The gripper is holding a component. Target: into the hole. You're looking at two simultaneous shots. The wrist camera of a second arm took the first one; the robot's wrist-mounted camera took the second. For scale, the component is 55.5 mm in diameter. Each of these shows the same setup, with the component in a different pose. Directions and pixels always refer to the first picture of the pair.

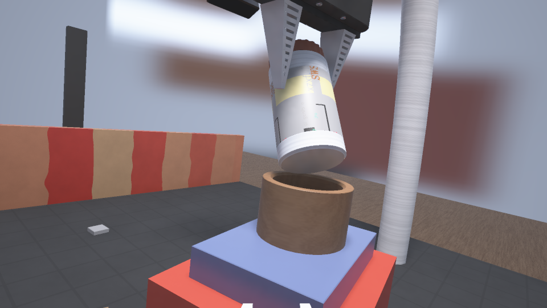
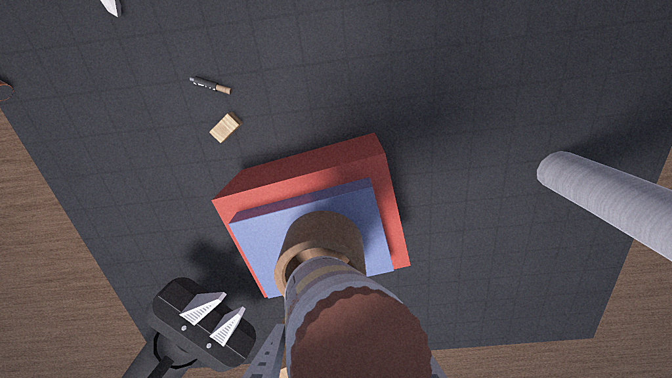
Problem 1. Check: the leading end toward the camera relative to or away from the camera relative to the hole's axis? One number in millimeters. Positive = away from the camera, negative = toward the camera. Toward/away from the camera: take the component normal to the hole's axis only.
1.9
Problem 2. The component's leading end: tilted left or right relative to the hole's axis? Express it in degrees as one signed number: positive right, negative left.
16
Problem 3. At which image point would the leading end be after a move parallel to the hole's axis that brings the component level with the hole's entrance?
(310, 180)

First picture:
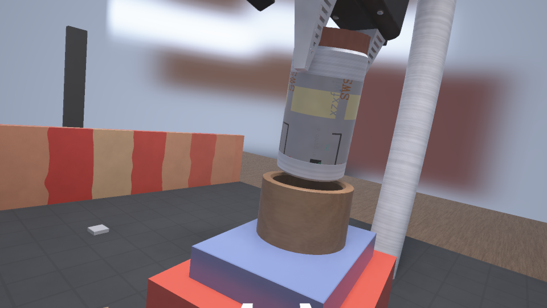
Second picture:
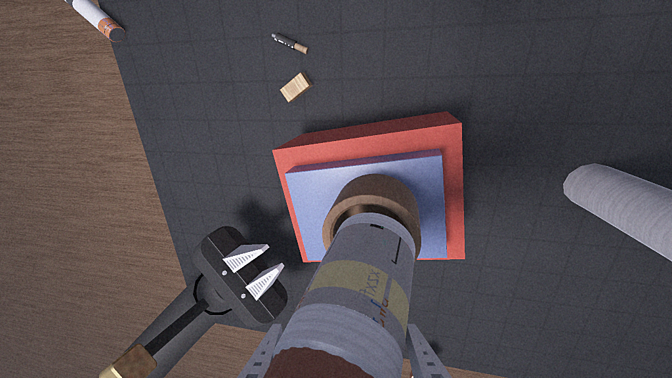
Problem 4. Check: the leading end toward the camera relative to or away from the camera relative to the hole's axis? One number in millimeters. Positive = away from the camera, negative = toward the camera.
5.2
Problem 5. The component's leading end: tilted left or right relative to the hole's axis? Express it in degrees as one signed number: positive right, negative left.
-2
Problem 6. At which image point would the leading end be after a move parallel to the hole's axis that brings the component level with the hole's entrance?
(308, 179)

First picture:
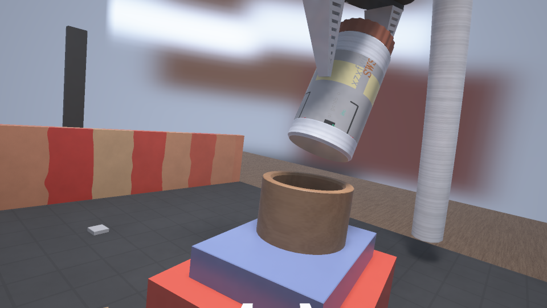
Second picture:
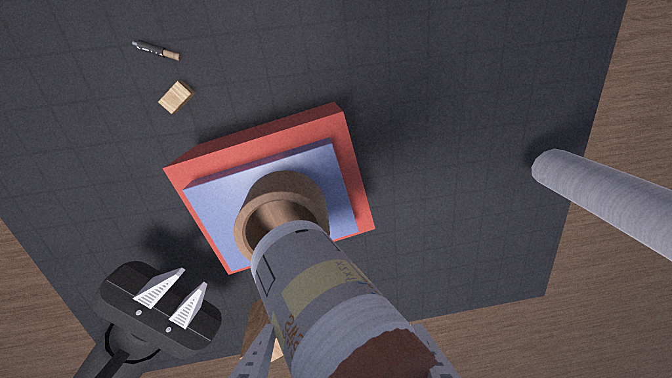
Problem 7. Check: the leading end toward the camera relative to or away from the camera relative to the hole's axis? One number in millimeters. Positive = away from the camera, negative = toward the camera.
5.8
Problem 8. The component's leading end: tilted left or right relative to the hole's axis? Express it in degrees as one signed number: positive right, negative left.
-14
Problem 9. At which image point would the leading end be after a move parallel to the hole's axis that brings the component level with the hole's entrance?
(313, 180)

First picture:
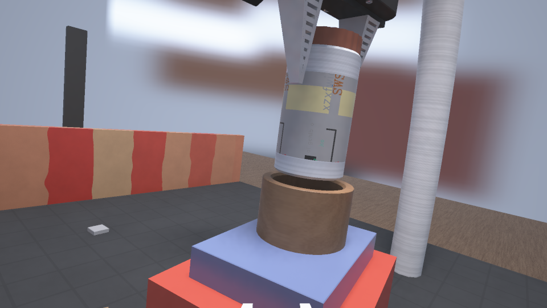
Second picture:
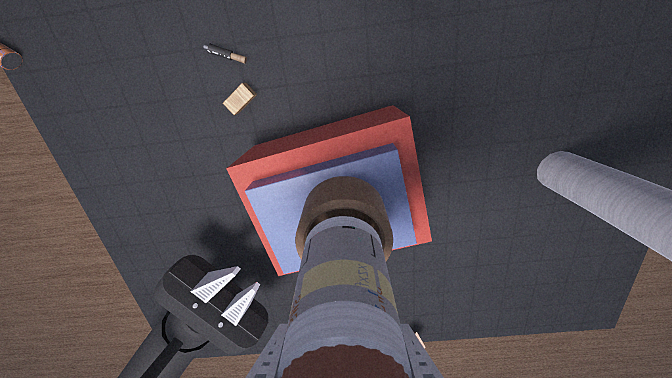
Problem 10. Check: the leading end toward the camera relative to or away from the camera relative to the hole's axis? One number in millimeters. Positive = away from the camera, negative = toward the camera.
-0.4
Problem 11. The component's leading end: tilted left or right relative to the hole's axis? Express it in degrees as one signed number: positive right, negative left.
0
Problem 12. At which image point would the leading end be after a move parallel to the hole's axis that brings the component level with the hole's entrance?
(306, 180)

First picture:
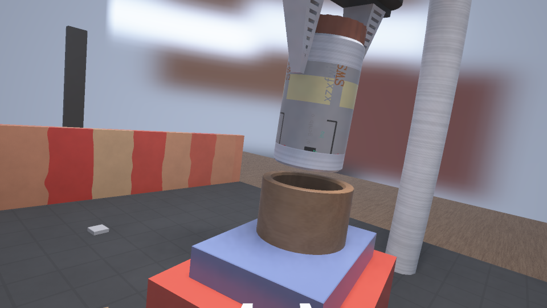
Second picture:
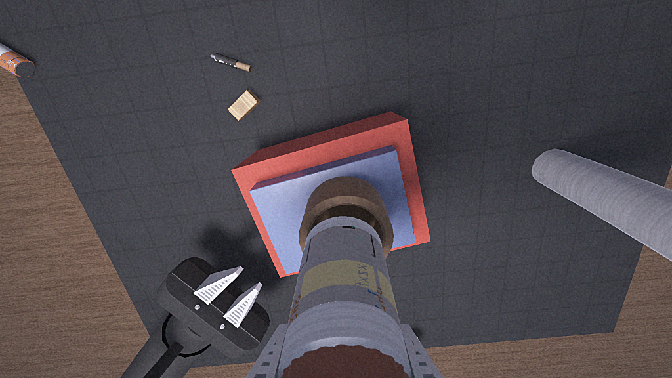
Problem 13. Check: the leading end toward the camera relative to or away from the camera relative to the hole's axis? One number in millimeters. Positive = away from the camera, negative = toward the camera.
-1.4
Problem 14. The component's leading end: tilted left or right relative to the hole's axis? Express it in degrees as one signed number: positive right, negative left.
-2
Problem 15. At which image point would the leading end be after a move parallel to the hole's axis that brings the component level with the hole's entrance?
(304, 180)

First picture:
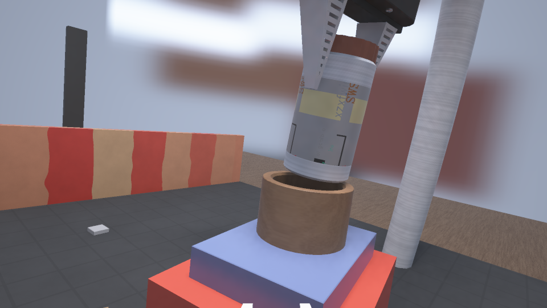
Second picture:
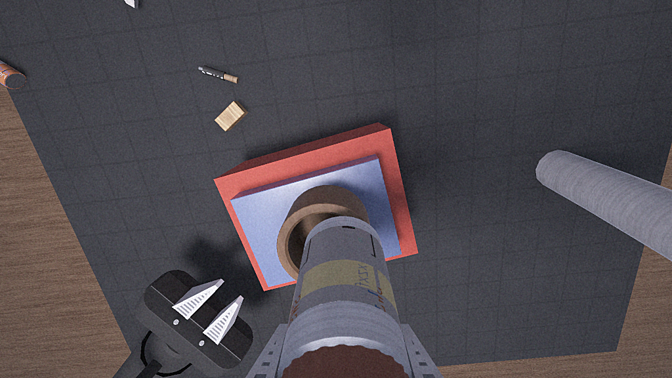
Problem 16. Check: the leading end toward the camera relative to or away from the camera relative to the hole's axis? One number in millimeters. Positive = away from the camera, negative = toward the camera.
12.9
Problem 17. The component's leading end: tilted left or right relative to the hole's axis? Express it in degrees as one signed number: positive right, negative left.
-5
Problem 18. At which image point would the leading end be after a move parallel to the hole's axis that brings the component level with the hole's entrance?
(314, 178)
